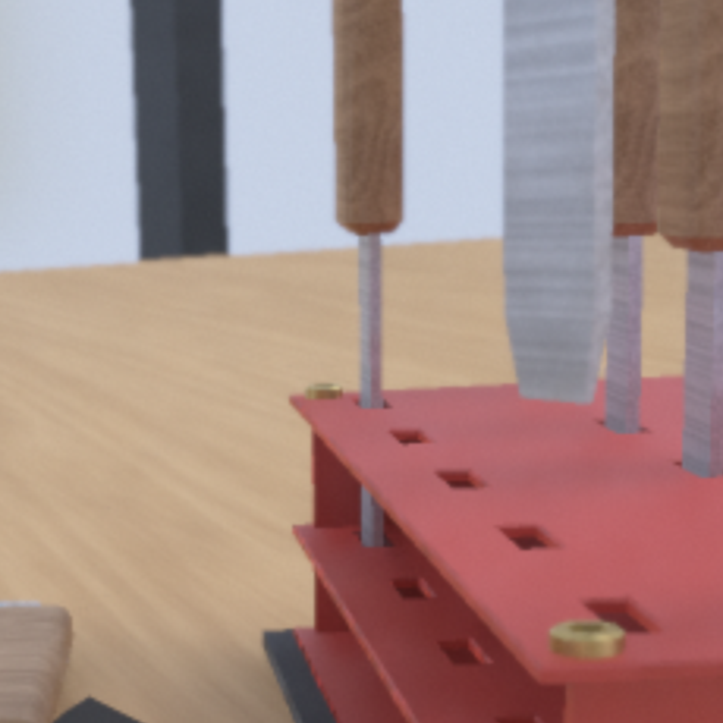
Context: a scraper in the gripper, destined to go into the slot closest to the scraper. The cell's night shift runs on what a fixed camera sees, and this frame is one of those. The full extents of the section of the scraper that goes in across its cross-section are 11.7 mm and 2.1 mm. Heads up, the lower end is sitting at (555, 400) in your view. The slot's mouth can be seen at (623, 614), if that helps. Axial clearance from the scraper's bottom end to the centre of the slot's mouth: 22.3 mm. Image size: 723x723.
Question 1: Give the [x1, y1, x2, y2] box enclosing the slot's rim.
[581, 597, 669, 633]

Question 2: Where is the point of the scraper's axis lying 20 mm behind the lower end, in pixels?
(556, 177)

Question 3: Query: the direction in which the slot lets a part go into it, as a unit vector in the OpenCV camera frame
[0.06, 0.97, 0.22]

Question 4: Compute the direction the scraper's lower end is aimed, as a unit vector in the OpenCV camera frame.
[0.05, 0.98, 0.19]

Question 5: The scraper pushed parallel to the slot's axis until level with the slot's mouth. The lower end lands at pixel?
(553, 636)

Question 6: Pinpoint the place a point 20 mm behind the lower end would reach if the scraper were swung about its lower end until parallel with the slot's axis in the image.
(557, 177)

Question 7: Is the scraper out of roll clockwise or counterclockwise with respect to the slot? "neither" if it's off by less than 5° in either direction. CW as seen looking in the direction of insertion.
counterclockwise

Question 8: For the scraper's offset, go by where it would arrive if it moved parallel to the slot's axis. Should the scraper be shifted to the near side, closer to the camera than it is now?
No

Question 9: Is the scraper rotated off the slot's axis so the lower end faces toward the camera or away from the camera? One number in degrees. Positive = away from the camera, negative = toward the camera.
-1

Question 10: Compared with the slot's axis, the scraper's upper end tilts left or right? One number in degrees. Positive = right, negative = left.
0

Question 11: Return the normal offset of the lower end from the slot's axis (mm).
11 mm
